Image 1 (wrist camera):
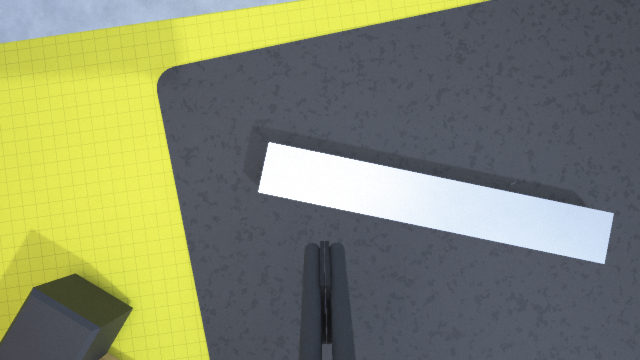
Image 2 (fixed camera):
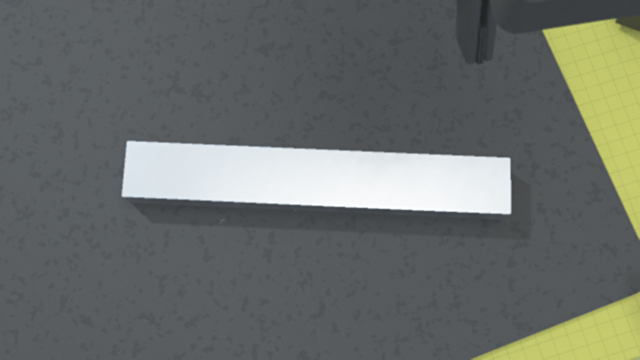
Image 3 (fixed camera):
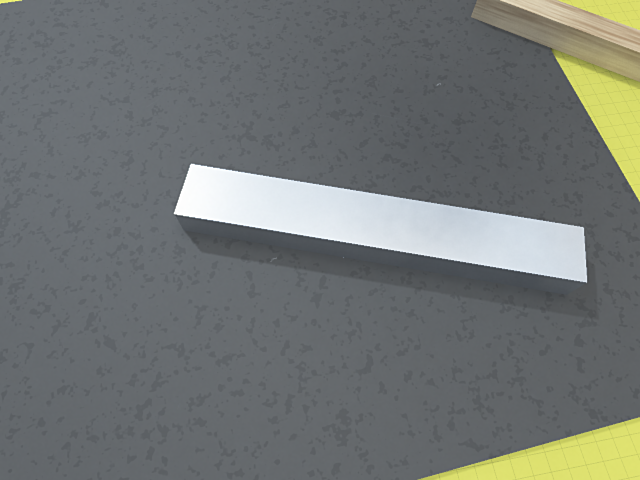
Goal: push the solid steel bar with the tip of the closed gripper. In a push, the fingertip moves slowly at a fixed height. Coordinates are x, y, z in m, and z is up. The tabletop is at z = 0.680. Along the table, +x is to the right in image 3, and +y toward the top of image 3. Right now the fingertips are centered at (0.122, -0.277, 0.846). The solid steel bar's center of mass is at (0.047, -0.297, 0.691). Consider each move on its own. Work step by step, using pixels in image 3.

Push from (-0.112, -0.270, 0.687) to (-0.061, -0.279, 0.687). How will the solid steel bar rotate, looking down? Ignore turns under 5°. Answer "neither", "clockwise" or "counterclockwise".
Center of mass: (377, 228)
Path: (122, 189) to (201, 202)
The line of the push goes through the center of mass.
That leaves almost no lever to turn it.
Answer: neither

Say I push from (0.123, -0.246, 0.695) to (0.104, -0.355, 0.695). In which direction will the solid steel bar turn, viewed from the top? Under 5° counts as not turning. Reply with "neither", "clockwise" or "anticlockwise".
Center of mass: (377, 228)
Path: (490, 156) to (485, 322)
Looking along the push, its line passes 0.066 m left of the center of mass.
Pushing on the left turns it clockwise.
Answer: clockwise
